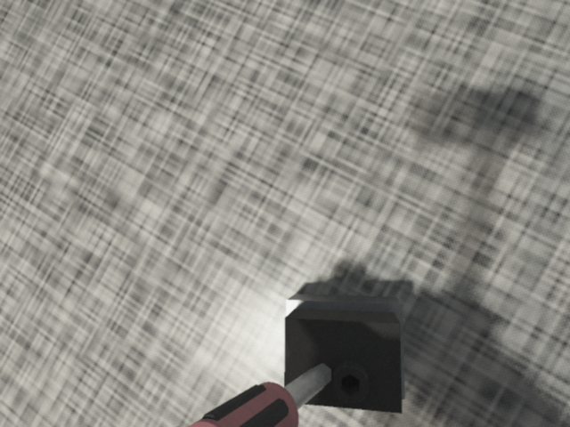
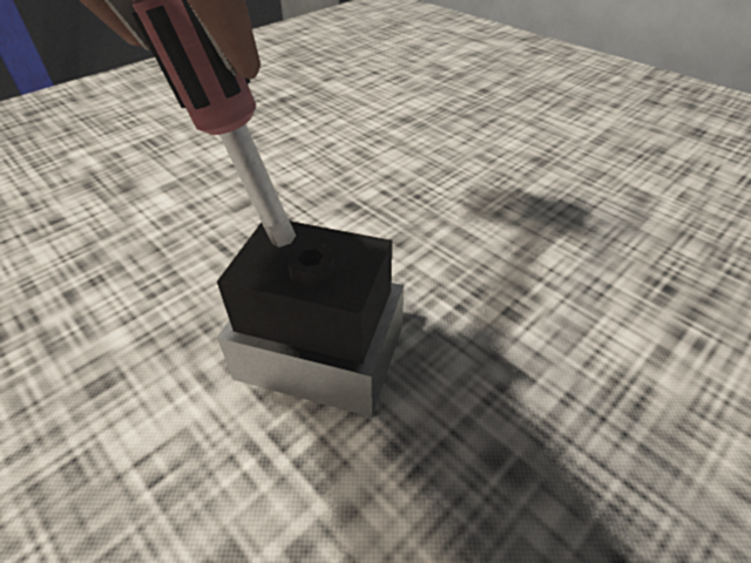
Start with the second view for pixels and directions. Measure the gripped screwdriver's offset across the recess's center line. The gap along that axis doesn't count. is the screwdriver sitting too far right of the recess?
no

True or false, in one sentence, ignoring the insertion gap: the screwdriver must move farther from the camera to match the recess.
False, it must not move farther from the camera.

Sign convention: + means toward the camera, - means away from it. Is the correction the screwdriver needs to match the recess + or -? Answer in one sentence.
The correction is +.

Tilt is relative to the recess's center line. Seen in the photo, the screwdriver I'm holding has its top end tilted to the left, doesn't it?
Yes

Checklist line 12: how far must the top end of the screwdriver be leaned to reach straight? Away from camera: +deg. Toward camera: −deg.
-9°
